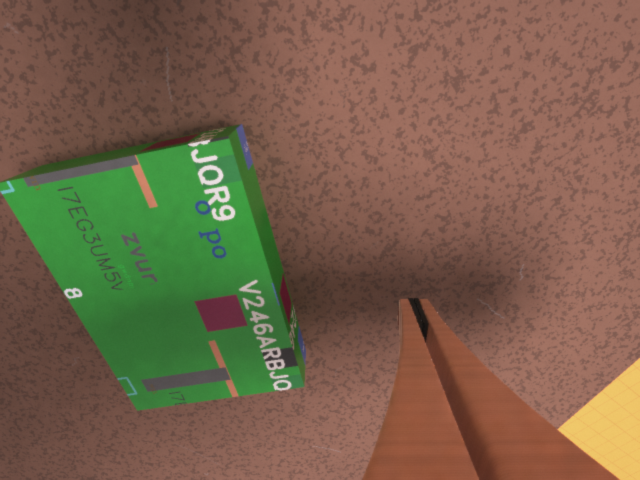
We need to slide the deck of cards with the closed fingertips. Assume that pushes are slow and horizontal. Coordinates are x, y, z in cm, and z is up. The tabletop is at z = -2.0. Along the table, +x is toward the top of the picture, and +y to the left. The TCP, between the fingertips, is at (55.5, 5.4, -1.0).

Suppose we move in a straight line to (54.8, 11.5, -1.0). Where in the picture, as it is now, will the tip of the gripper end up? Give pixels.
(241, 323)

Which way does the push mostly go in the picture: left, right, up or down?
left

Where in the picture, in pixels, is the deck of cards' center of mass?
(183, 284)

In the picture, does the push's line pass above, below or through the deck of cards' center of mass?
Below it

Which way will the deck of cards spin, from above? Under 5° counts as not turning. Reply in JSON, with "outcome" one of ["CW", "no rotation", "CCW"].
{"outcome": "CW"}

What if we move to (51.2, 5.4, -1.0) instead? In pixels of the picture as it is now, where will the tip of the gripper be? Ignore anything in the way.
(399, 394)

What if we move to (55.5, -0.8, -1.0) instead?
(588, 306)

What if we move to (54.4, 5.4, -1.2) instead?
(406, 327)
